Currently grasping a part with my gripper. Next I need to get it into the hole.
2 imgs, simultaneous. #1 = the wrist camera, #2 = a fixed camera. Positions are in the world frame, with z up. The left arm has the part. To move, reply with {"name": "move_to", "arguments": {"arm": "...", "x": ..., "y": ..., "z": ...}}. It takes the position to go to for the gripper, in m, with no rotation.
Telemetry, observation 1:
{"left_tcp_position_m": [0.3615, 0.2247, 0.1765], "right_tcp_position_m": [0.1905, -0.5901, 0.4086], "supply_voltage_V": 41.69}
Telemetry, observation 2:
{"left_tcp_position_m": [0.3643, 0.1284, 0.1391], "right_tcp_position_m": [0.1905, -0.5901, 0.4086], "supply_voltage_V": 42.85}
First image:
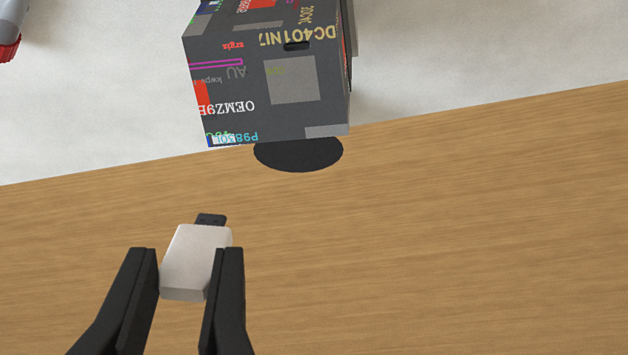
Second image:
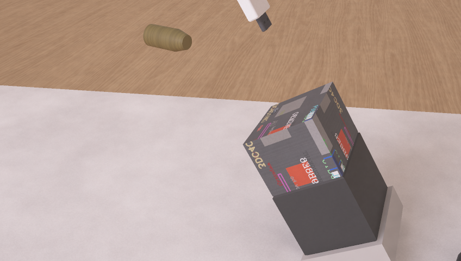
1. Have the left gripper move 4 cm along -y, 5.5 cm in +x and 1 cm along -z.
{"name": "move_to", "arguments": {"arm": "left", "x": 0.4193, "y": 0.0884, "z": 0.1291}}
